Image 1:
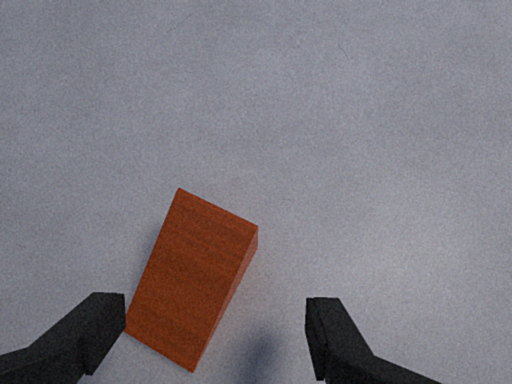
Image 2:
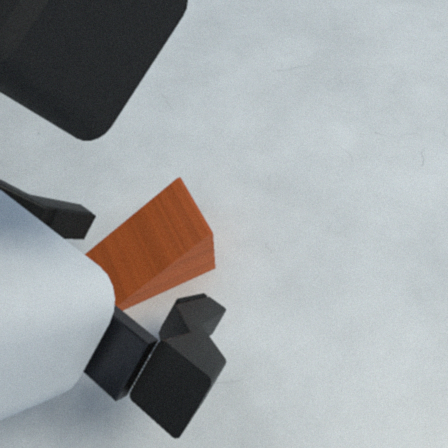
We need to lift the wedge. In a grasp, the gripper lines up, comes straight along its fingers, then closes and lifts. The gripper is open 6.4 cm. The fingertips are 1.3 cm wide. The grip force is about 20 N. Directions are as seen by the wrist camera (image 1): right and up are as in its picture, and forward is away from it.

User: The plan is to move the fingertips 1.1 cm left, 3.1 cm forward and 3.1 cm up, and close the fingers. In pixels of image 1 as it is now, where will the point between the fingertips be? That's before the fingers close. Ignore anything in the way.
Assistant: (199, 217)

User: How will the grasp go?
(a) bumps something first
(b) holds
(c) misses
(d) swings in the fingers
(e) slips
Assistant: b

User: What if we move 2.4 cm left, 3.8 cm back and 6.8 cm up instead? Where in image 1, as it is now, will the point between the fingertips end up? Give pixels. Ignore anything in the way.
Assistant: (92, 83)

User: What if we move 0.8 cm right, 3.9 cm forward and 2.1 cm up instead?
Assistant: (242, 236)

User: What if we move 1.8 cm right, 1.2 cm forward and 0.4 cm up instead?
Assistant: (265, 291)

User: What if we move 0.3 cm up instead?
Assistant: (215, 303)
